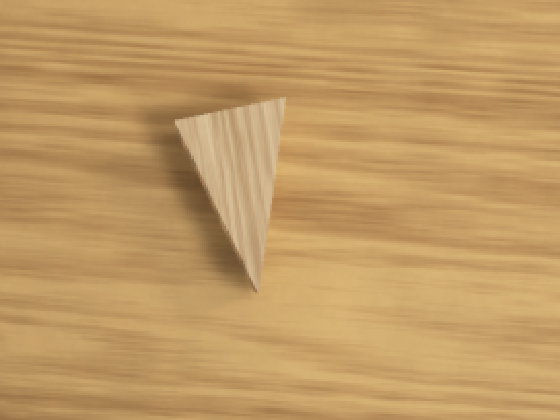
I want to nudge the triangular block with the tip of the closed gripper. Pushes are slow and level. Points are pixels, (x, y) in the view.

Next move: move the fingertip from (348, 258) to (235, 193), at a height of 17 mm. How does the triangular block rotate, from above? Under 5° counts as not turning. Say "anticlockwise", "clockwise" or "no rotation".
clockwise

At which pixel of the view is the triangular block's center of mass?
(238, 177)
